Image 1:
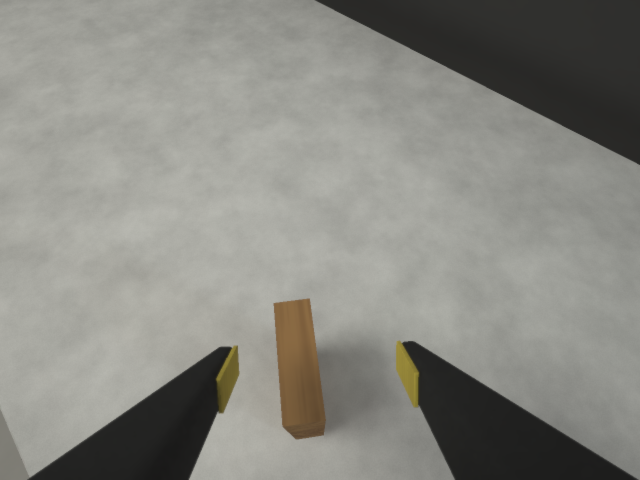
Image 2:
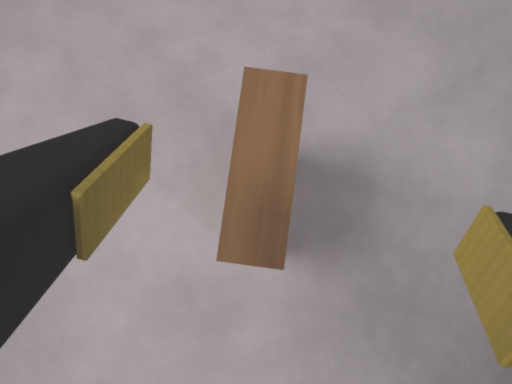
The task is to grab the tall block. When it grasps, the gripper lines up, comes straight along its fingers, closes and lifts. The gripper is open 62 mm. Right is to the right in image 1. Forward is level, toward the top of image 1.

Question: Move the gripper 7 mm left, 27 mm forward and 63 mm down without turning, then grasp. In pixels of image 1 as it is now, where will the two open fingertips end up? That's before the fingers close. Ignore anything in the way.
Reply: (254, 339) and (360, 336)

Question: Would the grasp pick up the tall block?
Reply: Yes
